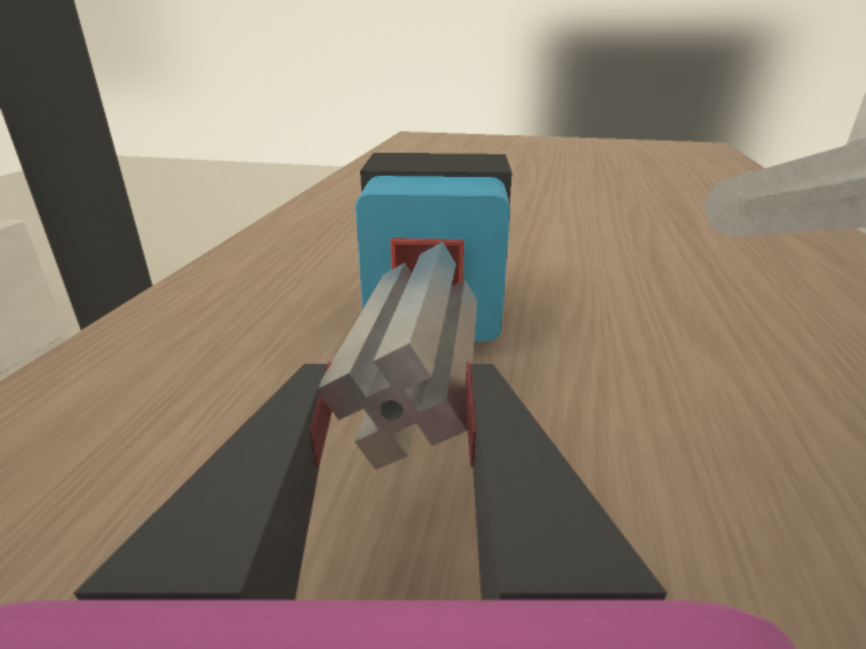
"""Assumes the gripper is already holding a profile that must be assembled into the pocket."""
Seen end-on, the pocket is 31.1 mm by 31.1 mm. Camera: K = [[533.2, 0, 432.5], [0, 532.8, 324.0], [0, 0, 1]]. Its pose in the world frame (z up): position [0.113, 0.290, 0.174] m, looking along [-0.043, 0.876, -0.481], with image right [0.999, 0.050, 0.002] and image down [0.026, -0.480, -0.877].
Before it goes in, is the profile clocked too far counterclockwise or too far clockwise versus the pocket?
counterclockwise
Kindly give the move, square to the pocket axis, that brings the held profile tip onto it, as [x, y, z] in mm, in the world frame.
[-3.2, 0.0, -7.0]
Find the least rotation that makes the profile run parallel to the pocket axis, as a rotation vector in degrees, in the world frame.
[5, 0, 3]
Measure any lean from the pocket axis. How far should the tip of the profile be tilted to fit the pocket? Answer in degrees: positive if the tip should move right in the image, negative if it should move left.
-3.7°
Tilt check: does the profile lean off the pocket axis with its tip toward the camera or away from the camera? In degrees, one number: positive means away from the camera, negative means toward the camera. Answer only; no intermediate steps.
4.3
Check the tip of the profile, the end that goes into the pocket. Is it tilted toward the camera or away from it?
Away from it
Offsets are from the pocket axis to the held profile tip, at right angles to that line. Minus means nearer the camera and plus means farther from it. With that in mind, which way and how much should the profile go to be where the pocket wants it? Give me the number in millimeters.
+7.3 mm
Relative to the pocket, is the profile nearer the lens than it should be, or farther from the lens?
Nearer
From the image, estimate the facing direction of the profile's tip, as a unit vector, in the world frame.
[0.05, 1.00, -0.08]
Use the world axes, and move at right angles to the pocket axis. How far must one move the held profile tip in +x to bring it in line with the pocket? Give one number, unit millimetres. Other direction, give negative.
-3.2
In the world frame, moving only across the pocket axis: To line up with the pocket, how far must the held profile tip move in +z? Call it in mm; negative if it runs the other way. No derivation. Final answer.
-7.0
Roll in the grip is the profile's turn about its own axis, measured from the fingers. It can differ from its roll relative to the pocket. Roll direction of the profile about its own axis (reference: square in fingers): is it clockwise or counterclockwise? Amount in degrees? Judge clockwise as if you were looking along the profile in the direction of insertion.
counterclockwise, 30.6 deg
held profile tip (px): (430, 287)
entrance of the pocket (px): (427, 274)
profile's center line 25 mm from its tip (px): (423, 308)
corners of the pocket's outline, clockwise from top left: (394, 244), (459, 245), (458, 303), (396, 302)
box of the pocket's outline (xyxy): [394, 244, 459, 303]
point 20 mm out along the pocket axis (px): (424, 292)
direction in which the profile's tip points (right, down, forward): [0.10, -0.40, 0.91]
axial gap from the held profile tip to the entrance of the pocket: 29.7 mm
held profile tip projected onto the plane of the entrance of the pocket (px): (433, 261)
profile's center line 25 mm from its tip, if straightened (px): (427, 313)
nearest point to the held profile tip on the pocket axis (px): (423, 301)
